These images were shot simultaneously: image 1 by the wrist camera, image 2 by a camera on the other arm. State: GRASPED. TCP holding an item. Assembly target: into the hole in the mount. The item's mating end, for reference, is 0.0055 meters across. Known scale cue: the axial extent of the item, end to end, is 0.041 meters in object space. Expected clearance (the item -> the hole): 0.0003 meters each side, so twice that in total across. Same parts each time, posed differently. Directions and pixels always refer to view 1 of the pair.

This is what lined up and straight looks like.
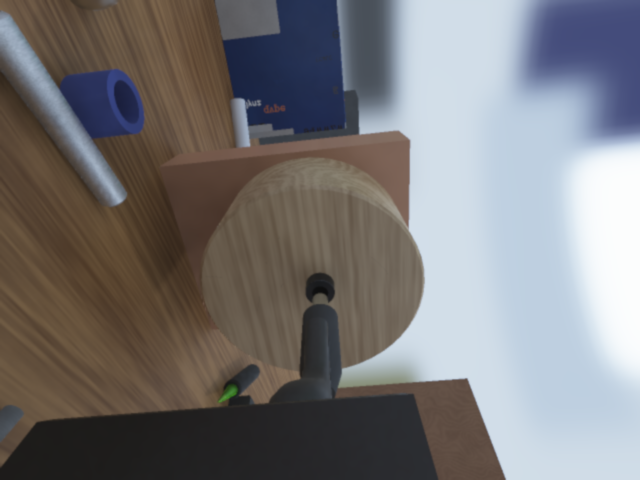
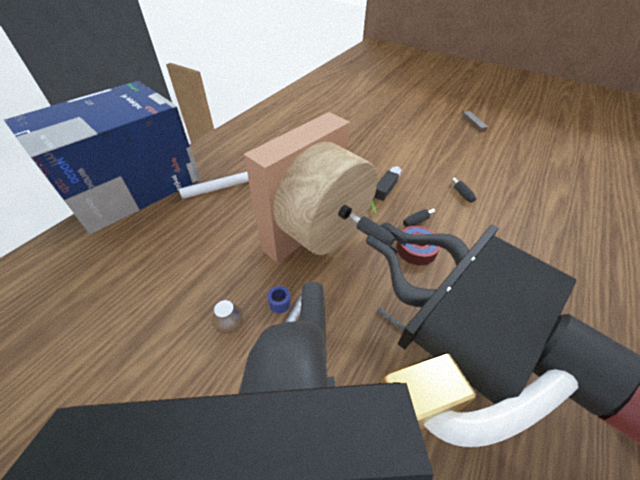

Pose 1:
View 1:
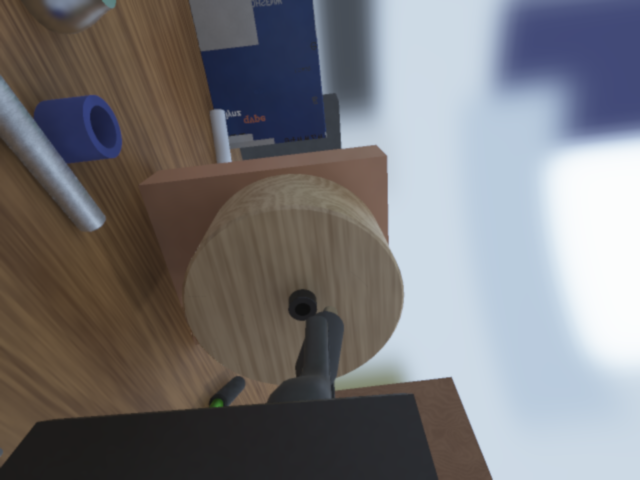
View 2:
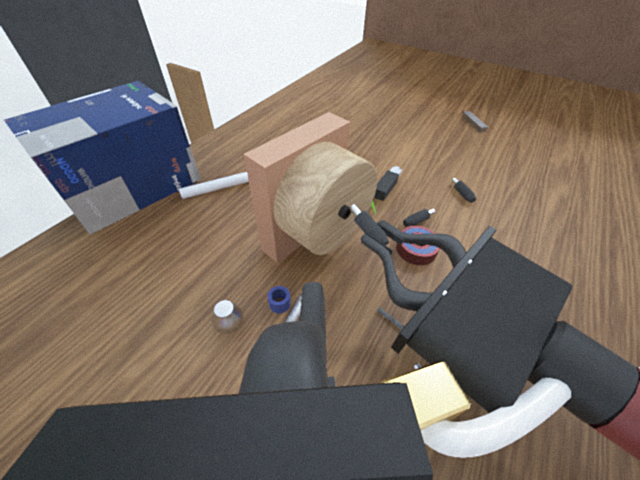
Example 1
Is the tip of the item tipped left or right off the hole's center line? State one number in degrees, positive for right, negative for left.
11
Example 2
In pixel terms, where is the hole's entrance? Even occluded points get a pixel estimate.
[302, 309]
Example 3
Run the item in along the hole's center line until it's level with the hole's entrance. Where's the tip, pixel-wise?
[329, 305]
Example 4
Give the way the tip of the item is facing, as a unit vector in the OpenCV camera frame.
[0.15, -0.27, 0.95]

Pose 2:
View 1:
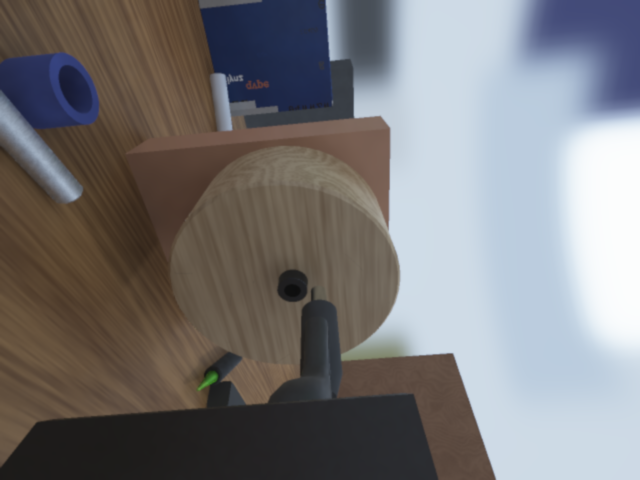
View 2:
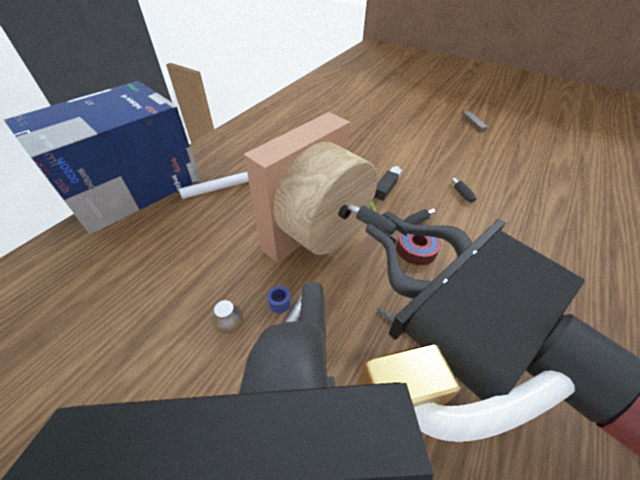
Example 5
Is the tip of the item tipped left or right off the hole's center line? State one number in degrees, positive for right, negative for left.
-1
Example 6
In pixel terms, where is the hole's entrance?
[292, 290]
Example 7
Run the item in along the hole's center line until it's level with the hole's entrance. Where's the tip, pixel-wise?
[318, 287]
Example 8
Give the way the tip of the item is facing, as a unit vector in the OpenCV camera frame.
[-0.03, -0.57, 0.82]
